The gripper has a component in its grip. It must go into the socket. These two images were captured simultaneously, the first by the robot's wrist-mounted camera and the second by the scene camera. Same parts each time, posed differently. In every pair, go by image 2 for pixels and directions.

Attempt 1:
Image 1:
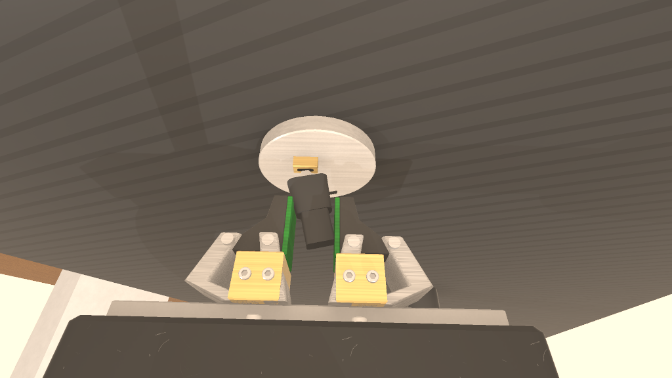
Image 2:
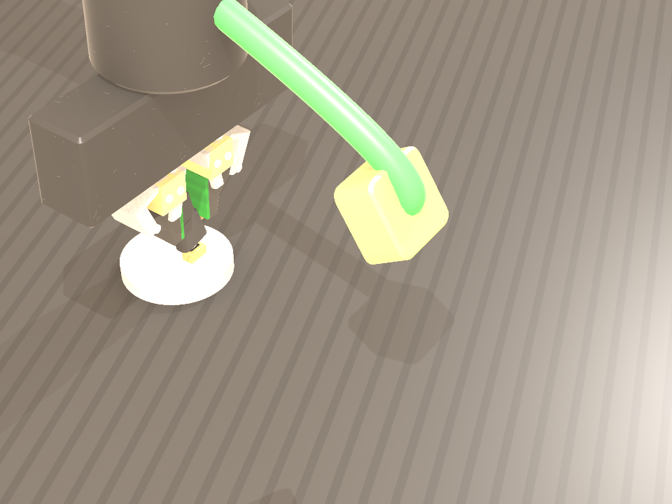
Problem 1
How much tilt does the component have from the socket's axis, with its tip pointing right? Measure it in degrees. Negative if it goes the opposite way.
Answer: 9.1

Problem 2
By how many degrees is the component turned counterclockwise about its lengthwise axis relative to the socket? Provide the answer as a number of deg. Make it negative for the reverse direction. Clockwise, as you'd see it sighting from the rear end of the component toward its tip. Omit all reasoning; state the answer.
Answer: -2.0

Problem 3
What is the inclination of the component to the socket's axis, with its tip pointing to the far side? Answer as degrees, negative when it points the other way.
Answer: 10.1

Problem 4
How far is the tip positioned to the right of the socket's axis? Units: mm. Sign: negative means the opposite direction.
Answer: 0.1

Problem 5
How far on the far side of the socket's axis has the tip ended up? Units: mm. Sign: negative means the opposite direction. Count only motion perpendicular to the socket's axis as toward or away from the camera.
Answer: 0.1
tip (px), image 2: (193, 246)
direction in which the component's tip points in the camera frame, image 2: [0.14, 0.64, 0.76]

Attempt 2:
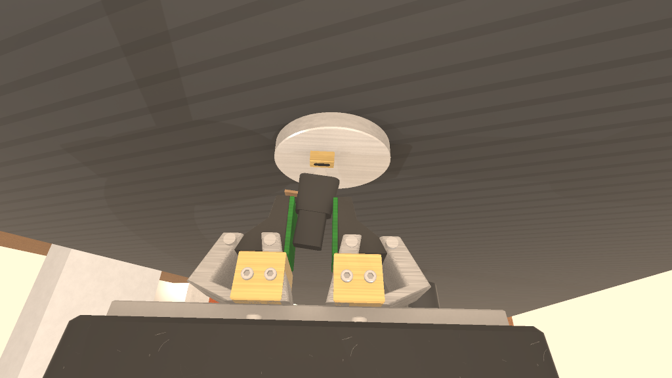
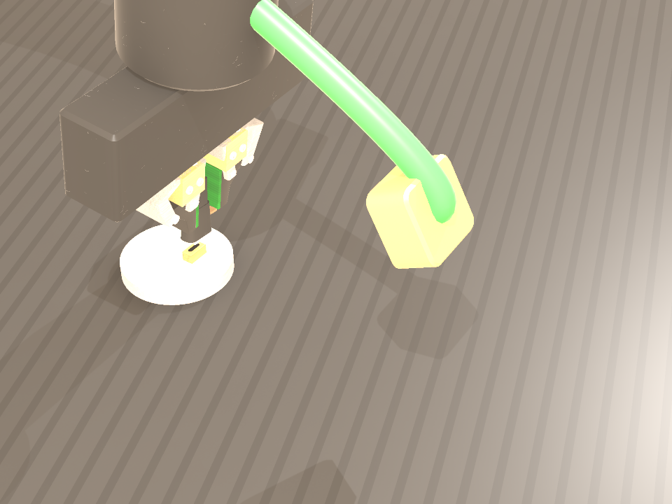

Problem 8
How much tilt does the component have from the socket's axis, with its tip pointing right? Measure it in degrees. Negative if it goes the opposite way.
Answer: -4.3

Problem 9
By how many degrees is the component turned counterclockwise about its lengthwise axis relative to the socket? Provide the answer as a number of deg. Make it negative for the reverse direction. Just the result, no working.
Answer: 2.0

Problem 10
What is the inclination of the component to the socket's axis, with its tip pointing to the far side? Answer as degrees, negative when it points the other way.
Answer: -6.0

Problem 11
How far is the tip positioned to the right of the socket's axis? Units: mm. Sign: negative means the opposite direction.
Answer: 1.5

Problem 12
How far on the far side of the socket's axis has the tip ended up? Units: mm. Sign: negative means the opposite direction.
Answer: -1.4
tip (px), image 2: (196, 243)
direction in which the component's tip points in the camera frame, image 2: [-0.05, 0.85, 0.53]
